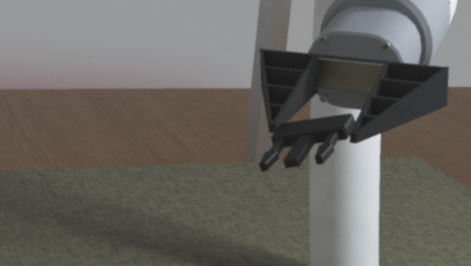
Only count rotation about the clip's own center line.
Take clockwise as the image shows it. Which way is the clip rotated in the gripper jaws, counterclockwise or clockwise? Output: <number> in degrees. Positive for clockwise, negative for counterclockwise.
-15
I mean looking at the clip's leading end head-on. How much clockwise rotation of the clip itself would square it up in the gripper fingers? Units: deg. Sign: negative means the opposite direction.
15
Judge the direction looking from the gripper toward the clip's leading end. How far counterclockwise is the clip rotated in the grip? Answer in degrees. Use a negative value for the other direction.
-15
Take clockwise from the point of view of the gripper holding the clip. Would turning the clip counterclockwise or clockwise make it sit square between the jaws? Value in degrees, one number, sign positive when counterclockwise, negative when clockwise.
15
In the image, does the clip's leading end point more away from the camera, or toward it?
Toward
